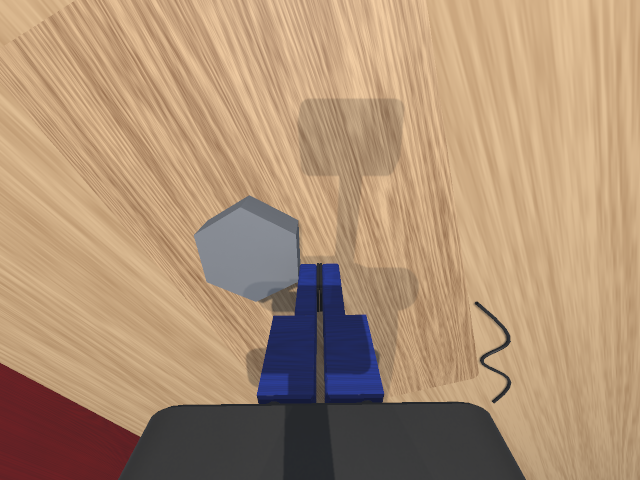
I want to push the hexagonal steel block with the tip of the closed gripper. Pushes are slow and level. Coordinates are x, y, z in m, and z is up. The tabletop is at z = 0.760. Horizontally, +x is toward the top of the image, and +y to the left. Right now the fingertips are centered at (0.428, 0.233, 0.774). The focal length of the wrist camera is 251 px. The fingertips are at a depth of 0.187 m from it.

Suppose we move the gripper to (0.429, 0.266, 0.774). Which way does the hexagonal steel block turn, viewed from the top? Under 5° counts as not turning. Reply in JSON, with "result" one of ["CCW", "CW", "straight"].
{"result": "CW"}

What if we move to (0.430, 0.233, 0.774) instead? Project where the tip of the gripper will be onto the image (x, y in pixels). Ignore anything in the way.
(319, 270)

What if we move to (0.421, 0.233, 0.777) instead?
(319, 282)
